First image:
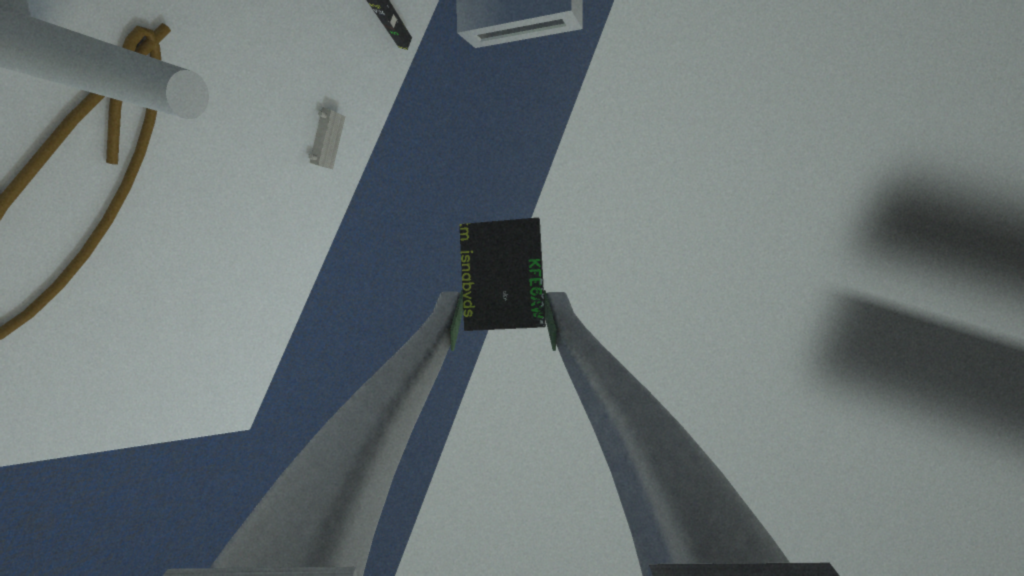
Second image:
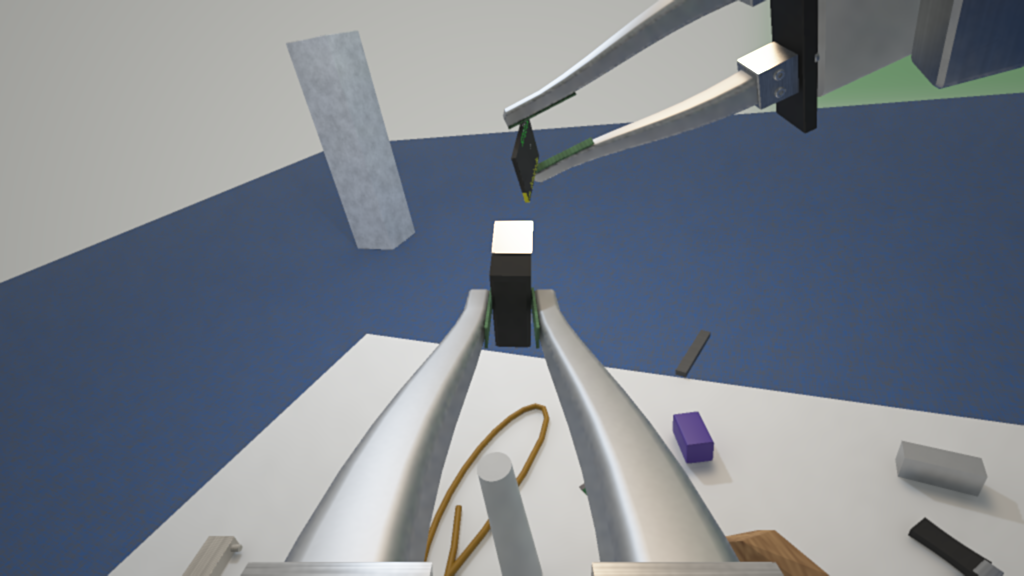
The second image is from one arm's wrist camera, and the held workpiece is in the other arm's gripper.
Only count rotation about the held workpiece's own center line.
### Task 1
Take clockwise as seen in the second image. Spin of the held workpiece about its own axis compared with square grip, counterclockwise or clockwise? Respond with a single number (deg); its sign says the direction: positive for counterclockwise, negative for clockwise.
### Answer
-11
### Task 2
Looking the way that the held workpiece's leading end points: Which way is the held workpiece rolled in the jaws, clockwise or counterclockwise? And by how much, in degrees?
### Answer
counterclockwise, 11 degrees
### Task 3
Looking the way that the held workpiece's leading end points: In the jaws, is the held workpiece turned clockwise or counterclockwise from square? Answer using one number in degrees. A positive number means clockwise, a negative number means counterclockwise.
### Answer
-11
